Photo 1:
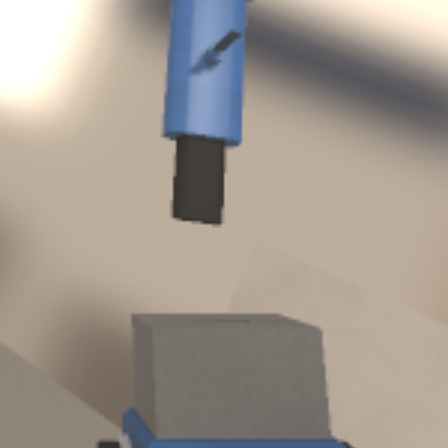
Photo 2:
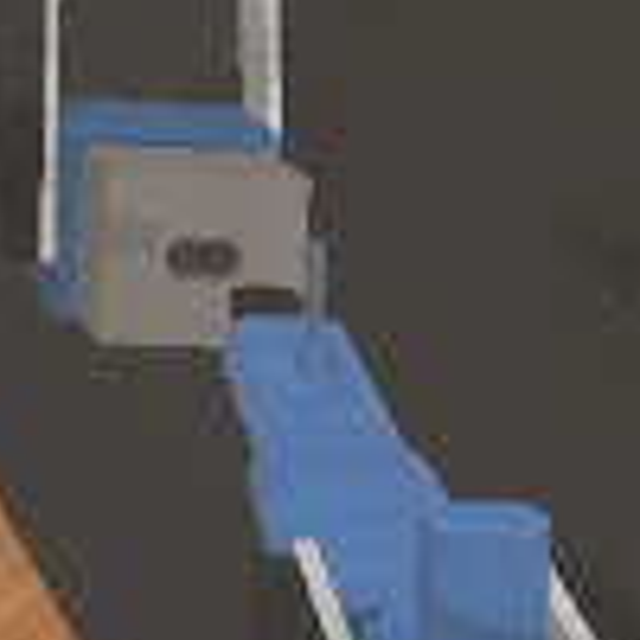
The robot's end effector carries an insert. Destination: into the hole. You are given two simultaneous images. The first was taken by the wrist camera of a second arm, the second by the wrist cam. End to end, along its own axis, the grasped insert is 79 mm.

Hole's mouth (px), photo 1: (219, 320)
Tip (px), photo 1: (196, 221)
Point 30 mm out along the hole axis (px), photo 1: (204, 77)
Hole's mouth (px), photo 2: (204, 259)
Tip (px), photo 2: (264, 301)
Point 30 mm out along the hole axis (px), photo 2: (313, 365)
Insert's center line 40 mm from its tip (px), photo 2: (368, 543)
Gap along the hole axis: 11.8 mm
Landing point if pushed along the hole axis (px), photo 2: (225, 264)
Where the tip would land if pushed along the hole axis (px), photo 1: (202, 320)
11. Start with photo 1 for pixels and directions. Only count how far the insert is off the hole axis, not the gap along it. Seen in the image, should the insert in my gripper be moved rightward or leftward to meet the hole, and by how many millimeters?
Rightward, 2.0 mm
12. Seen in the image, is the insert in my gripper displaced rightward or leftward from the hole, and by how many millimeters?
Leftward, 2.0 mm
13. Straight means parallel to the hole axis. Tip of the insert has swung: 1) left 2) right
1
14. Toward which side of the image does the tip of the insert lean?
Left
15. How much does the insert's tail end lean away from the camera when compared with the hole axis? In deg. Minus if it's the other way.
8
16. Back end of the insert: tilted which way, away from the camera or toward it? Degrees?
Away from the camera, 8°
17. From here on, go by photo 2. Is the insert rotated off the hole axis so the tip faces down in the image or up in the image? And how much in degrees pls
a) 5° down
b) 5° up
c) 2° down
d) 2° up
b
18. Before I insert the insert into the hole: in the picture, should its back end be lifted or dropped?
Lifted
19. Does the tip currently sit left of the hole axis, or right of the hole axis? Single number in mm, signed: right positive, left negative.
2.0
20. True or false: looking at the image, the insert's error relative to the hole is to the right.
True
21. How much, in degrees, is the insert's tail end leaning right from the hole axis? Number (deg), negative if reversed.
-8
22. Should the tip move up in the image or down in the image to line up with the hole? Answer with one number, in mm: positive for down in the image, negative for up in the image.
-0.5
